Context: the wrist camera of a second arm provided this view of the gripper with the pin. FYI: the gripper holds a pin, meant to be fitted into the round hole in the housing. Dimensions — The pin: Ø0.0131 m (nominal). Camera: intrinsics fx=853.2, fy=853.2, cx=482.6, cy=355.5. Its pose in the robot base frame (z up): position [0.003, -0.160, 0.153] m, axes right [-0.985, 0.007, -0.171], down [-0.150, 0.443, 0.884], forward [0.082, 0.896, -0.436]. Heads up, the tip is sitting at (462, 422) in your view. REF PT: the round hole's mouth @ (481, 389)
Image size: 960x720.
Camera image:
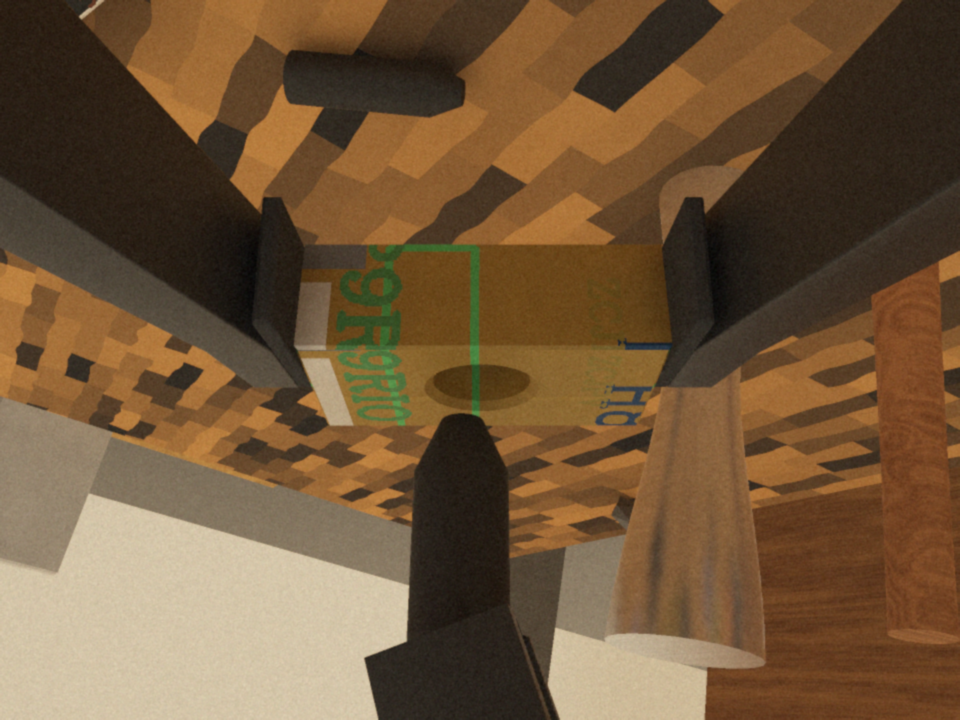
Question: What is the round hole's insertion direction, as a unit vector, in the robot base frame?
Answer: [0.17, 0.00, -0.99]
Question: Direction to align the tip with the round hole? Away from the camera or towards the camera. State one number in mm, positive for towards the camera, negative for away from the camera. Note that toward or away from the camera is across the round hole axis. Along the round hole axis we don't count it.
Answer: 1.5
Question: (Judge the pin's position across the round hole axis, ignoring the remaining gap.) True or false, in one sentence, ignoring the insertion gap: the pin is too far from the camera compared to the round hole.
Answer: True, it is too far from the camera.
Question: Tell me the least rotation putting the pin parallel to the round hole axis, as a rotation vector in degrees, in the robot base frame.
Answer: [-2, 0, 0]
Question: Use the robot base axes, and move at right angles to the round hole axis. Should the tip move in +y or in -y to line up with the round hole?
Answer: -y
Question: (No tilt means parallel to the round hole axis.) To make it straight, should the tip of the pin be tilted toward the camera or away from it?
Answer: The tip should be tilted 2.5° toward the camera.
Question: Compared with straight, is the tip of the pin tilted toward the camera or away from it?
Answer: The tip is tilted 2.5° away from the camera.
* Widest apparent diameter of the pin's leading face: 43 px
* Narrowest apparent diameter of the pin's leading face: 18 px
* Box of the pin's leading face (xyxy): [440, 413, 483, 430]
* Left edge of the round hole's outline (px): (432, 388)
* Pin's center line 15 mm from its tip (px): (460, 524)
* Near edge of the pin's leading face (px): (462, 413)
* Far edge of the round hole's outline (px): (480, 407)
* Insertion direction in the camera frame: [0.00, -0.90, 0.44]
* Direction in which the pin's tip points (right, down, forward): [0.00, -0.88, 0.48]
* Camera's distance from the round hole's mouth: 12.2 cm
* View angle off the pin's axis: 65.6°
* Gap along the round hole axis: 4.5 mm
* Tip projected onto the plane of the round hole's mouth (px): (462, 393)
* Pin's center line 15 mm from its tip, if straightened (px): (461, 526)
